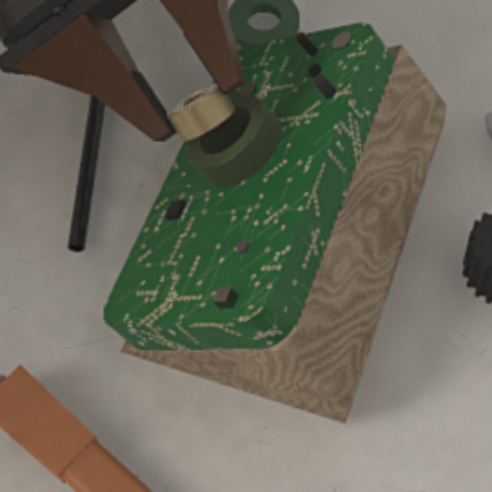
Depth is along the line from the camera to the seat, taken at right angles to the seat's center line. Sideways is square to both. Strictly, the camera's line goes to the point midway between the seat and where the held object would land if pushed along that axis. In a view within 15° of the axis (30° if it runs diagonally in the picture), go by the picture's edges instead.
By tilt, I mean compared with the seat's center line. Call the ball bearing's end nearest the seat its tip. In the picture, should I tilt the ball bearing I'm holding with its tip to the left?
No
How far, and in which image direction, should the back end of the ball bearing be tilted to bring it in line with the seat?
11° to the left
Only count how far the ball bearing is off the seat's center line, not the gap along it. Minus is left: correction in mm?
2.5 mm
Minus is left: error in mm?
-2.5 mm
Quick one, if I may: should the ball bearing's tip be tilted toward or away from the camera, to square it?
Away
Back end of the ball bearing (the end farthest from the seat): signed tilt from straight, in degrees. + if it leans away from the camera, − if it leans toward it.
20°
